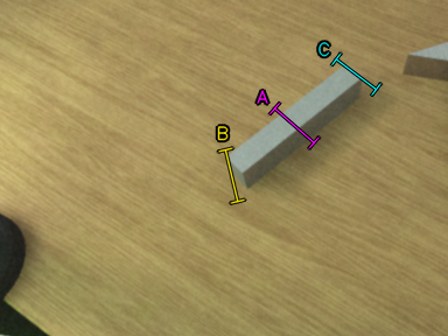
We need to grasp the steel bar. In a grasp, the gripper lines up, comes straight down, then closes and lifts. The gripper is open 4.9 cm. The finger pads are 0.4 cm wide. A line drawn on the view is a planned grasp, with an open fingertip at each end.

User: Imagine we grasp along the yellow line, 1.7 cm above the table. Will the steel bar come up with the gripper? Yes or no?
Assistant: No
